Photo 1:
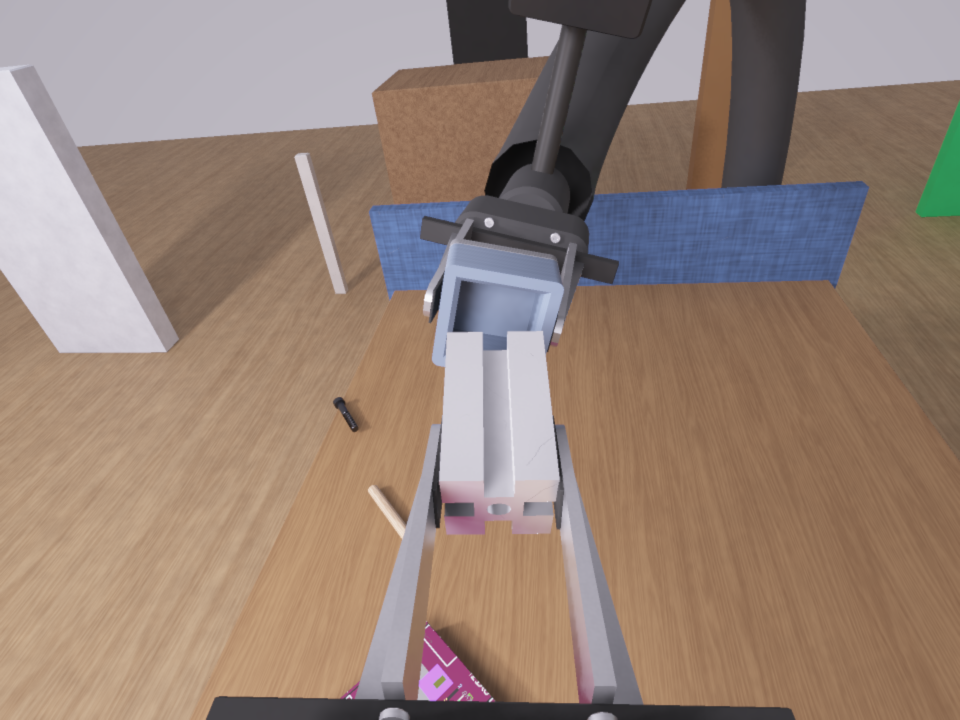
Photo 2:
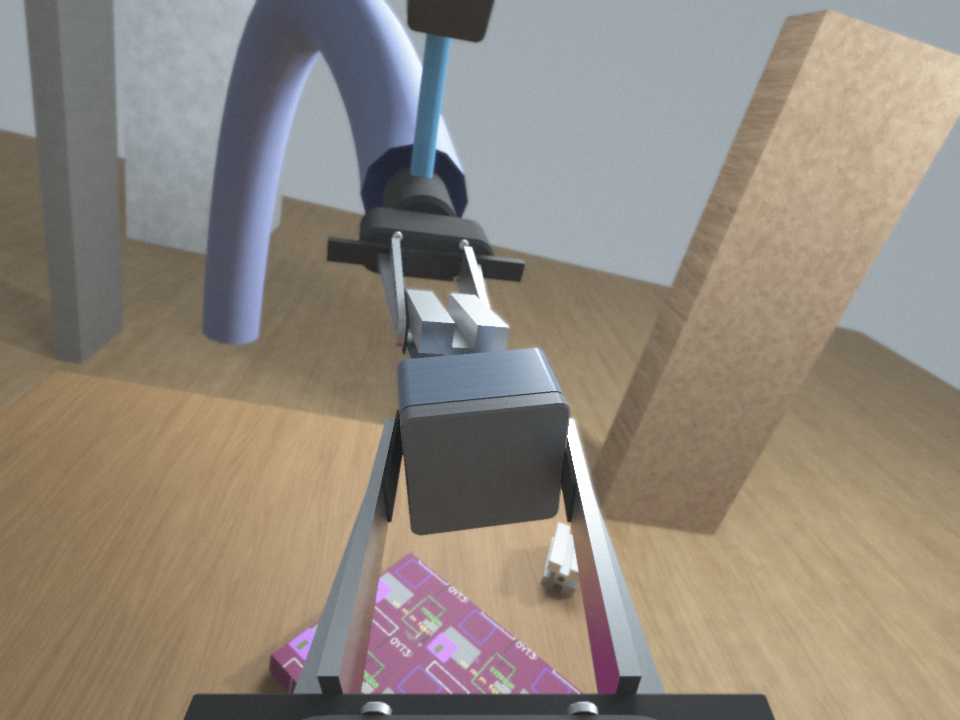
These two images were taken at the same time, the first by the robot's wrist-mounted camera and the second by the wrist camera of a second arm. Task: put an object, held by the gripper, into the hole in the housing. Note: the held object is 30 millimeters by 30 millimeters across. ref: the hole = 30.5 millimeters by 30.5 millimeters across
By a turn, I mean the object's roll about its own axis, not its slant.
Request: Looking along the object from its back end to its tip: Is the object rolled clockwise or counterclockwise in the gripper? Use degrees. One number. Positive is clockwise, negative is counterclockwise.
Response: 0
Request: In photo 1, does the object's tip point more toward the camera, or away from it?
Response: Away
